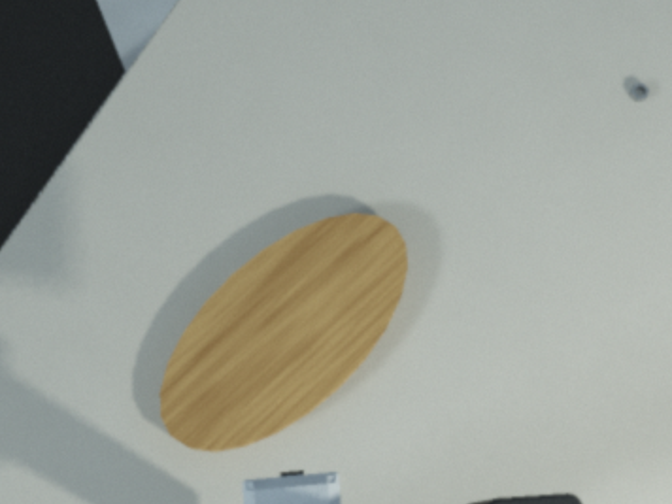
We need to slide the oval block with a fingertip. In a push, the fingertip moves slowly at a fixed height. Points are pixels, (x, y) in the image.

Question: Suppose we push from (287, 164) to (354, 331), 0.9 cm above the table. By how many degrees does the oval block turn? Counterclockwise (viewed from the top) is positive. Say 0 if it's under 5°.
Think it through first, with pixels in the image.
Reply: In the image, it goes mostly down.
The center of mass is at (286, 330).
The push's line passes right of the center of mass.
Pushing down, right of the center of mass, turns it clockwise.
Answer: -39
